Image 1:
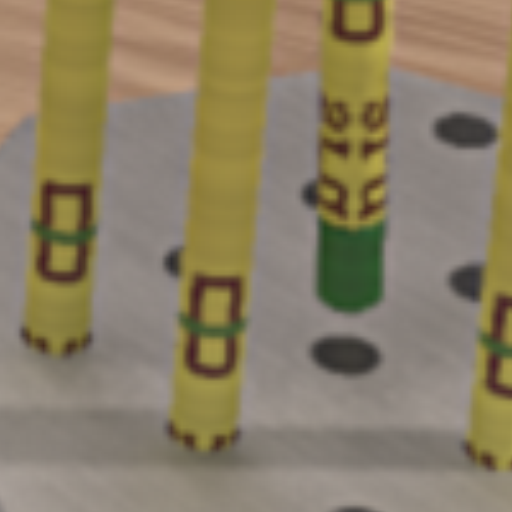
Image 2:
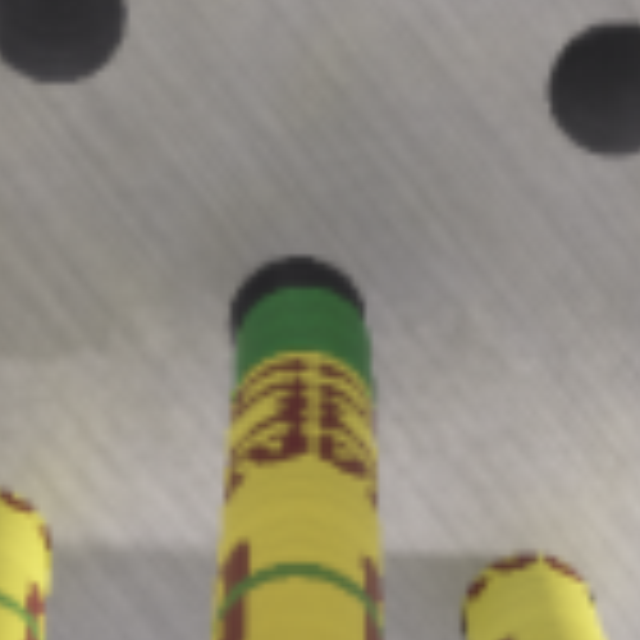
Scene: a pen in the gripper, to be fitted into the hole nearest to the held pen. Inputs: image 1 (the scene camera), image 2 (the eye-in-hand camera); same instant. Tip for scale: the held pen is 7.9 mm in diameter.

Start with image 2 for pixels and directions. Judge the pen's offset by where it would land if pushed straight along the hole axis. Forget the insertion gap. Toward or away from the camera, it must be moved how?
Away from the camera

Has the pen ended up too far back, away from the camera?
No

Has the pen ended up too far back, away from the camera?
No

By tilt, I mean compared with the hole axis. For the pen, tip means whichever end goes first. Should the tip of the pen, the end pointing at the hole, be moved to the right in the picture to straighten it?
No

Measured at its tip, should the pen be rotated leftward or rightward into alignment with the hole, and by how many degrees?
Leftward, 3.5°
